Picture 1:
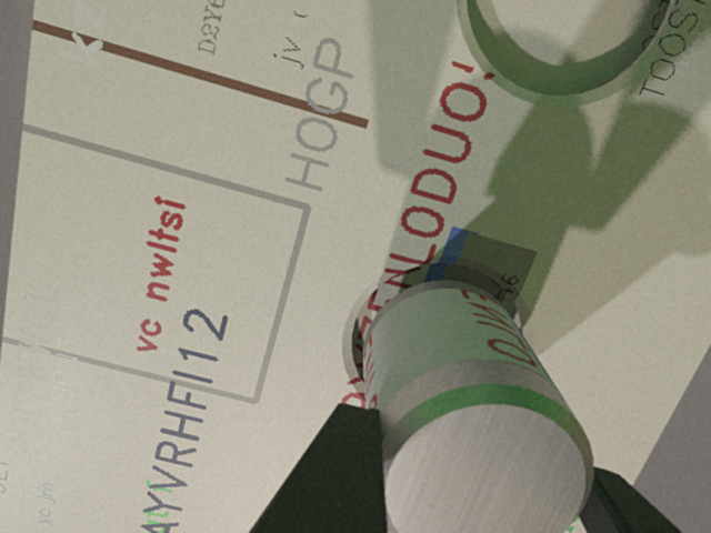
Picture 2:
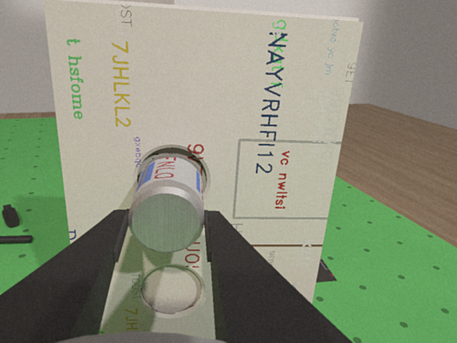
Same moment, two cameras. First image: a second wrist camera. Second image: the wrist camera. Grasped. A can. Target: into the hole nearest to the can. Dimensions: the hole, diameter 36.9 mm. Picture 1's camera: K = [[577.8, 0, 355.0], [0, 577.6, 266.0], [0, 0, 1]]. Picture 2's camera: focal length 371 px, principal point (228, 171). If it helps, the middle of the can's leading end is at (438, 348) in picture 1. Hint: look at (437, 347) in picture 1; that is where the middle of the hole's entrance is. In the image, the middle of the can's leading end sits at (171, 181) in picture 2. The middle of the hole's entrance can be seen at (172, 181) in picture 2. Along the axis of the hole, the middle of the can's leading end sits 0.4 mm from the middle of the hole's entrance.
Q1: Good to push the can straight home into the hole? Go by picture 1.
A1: Yes. It's lined up and straight, so push it straight in.
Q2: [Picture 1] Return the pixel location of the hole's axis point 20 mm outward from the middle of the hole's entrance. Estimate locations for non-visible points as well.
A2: (452, 398)
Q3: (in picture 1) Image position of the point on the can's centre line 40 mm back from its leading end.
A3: (480, 475)
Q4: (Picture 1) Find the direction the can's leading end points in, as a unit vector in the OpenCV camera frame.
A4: [-0.01, -0.33, 0.94]
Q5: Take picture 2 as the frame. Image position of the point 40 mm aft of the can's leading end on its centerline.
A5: (166, 219)
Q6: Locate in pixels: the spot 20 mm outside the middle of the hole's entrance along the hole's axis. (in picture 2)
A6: (170, 197)
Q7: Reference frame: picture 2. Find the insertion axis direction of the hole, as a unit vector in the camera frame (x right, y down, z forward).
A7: [-0.10, -0.38, 0.92]
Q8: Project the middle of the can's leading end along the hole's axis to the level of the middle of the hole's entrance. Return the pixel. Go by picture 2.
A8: (171, 181)
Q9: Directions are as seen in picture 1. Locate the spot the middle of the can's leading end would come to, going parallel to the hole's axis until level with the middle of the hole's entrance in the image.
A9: (438, 347)
